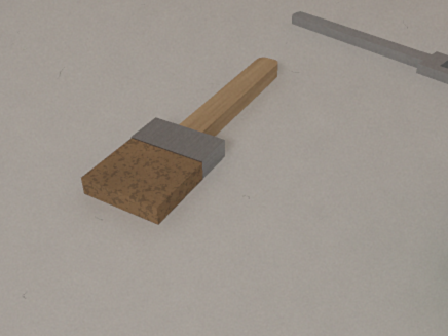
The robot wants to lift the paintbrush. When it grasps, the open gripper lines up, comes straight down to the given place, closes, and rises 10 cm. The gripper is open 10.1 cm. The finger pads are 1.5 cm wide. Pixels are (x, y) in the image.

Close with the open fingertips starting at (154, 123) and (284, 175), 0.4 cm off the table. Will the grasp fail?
No.
